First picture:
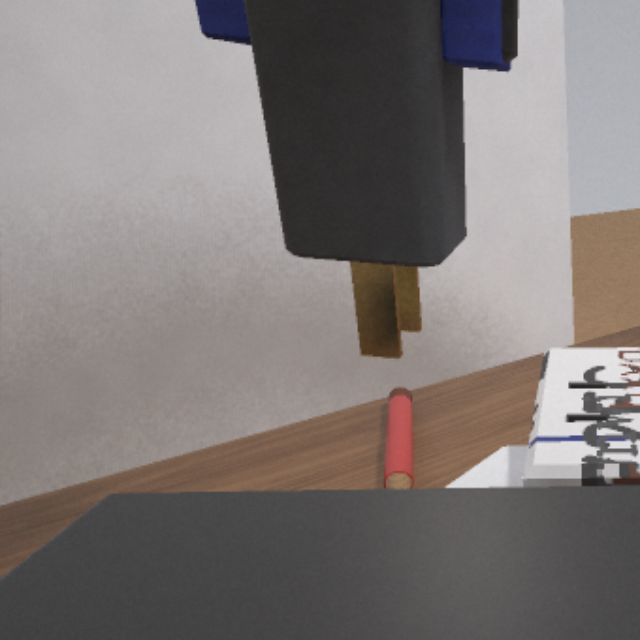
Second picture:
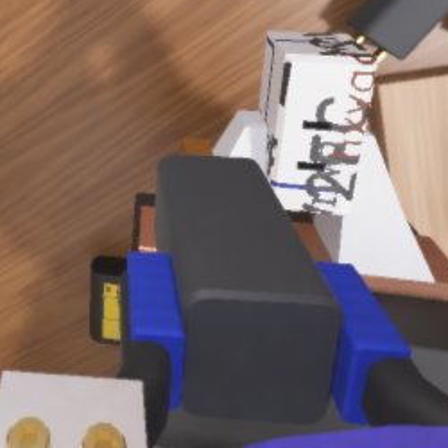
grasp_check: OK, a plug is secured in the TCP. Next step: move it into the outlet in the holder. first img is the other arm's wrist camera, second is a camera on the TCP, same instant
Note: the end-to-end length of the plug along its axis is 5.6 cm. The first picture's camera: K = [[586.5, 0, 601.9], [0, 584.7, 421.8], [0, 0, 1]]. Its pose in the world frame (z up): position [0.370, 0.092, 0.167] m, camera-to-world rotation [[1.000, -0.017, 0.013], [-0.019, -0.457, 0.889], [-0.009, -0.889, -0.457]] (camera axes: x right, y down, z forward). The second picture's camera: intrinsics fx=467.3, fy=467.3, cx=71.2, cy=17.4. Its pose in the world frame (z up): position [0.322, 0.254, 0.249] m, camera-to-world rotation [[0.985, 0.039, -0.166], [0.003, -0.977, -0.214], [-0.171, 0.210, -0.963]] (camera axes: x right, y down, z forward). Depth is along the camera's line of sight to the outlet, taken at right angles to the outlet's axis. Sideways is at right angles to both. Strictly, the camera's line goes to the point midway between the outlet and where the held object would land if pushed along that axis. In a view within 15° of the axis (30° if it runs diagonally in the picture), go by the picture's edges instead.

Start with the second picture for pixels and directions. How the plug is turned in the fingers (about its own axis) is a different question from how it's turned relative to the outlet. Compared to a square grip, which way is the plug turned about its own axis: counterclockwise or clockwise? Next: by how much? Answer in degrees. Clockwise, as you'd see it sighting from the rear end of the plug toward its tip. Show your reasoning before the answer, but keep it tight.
Across its tip, its midline runs from (180, 161) to (204, 162)
Square in the fingers, that would run from (180, 161) to (204, 162)
So it's rolled about 0°
So: 0 deg
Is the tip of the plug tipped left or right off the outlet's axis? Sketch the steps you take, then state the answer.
Tip at (192, 162)
50 mm back along its center line: (246, 327)
If it were straight, that would be at (215, 333)
The difference has a component of 31.1 px right
At about 6.2 px/mm, that's 31.1 / 6.2 = 5.0 mm
Its rear end leans asin(5.0 / 50) = 6° that way, so its tip points left
So: Left
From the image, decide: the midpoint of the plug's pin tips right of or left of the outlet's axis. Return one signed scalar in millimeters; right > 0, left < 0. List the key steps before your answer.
Tip at (192, 162), outlet at (313, 146)
Gap along the axis ≈ 12.3 mm
Pushed straight in, it lands at (189, 138)
Its miss has a component of 114.2 px left
Scale that way ≈ 3.66 px/mm
Offset = 114.2 / 3.66 = 31.2 mm
So: -31.2
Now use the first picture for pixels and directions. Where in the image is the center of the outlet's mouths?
(587, 400)
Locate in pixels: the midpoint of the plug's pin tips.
(393, 343)
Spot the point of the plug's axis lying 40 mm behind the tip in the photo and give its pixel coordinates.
(370, 79)
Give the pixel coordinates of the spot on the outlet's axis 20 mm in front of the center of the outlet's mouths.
(585, 297)
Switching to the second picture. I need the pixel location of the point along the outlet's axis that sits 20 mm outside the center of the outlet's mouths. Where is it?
(340, 190)
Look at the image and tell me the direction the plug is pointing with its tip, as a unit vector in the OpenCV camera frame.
[0.08, -0.24, 0.97]
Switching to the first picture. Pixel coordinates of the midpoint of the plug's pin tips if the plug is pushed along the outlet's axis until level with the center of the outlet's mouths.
(405, 404)
